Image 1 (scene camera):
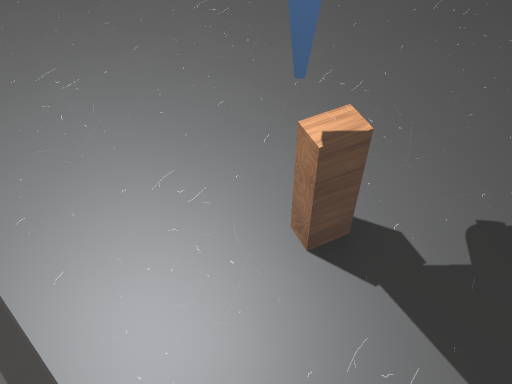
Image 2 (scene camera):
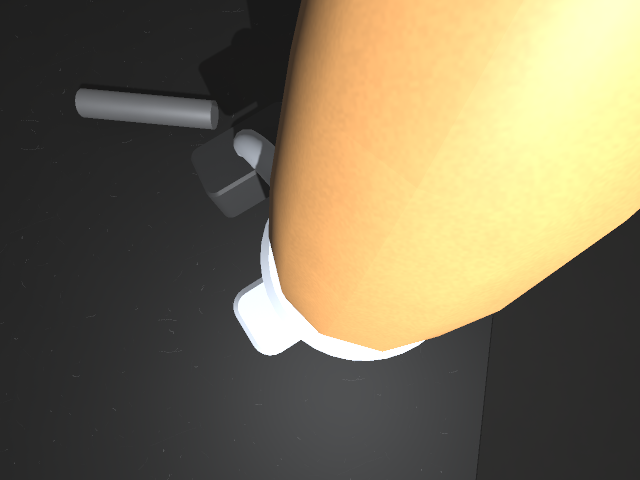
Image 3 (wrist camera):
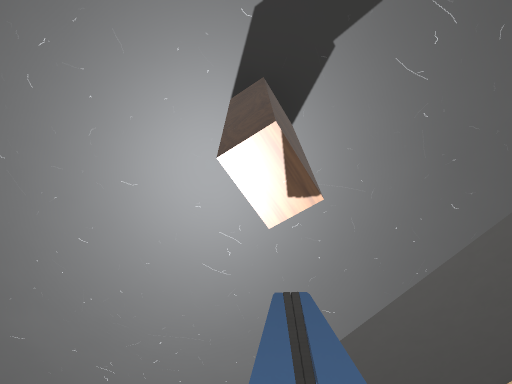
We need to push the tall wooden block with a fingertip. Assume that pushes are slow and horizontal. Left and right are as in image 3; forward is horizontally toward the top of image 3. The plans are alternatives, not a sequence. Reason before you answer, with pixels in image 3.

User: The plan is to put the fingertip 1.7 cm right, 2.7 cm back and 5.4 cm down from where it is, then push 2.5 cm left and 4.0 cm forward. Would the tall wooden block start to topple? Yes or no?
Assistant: Center of mass: (265, 136)
Path: (309, 255) to (256, 179)
The push is 8.0 cm up, and the edge of the base is 1.9 cm past the center of mass.
Tipping takes table friction over about 0.2, and most tables have more.
Answer: Yes

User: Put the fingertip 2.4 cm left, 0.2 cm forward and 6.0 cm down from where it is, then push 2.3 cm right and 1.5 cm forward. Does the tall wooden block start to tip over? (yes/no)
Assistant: Center of mass: (265, 136)
Path: (221, 197) to (274, 166)
The push is 7.4 cm up, and the edge of the base is 1.3 cm past the center of mass.
Tipping takes table friction over about 0.2, and most tables have more.
Answer: yes

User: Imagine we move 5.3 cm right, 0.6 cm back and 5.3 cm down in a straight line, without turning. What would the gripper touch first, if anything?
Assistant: Path of the gripper's tip: (290, 297) to (395, 218)
Height above the table: 13.4 cm to 8.2 cm
Nothing is in the way.
Answer: Nothing
